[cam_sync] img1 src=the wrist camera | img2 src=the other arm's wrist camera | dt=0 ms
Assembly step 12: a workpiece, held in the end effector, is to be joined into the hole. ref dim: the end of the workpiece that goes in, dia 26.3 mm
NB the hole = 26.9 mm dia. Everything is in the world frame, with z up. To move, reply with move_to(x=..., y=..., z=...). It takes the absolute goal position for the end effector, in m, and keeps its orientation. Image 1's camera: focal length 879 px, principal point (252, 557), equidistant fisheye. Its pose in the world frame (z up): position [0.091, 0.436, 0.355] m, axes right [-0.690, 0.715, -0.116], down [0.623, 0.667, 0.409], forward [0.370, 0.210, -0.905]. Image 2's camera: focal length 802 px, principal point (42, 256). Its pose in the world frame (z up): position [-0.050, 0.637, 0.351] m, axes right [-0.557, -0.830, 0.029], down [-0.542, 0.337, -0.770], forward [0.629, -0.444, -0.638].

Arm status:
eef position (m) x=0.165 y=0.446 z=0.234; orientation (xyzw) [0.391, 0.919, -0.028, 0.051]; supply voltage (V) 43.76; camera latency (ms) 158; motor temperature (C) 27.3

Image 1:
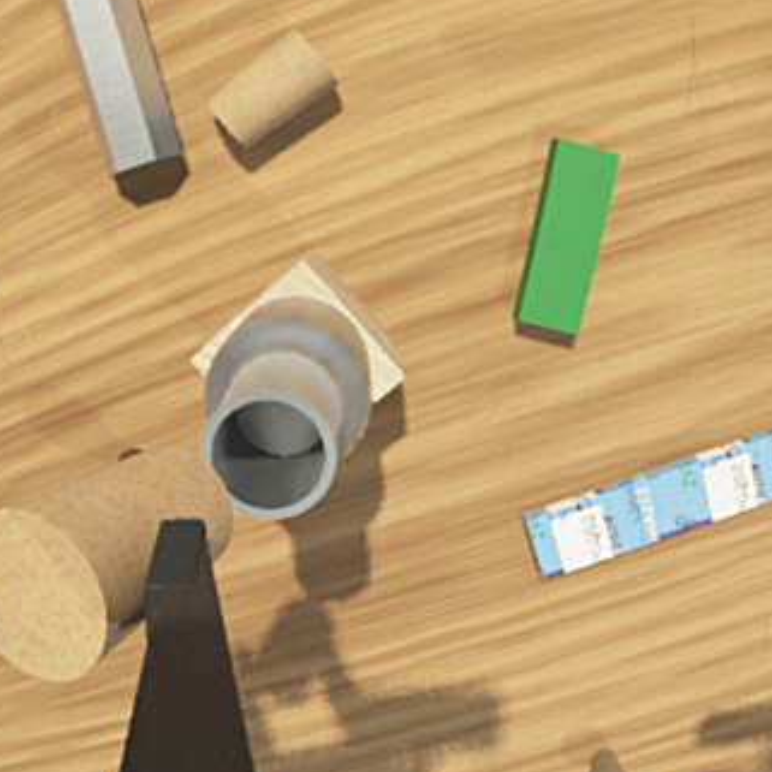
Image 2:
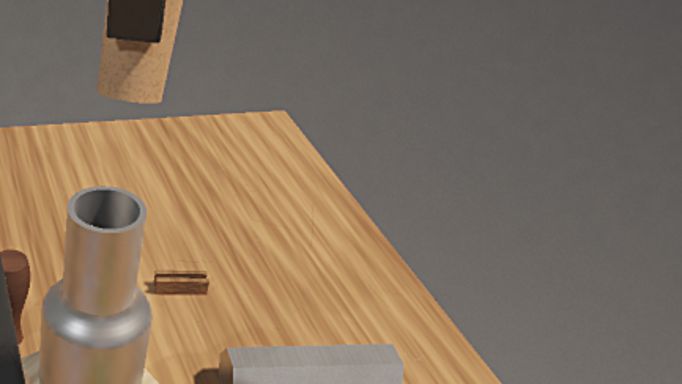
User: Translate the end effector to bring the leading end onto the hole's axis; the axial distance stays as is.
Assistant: move_to(x=0.158, y=0.457, z=0.234)
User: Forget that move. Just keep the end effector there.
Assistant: move_to(x=0.165, y=0.446, z=0.234)
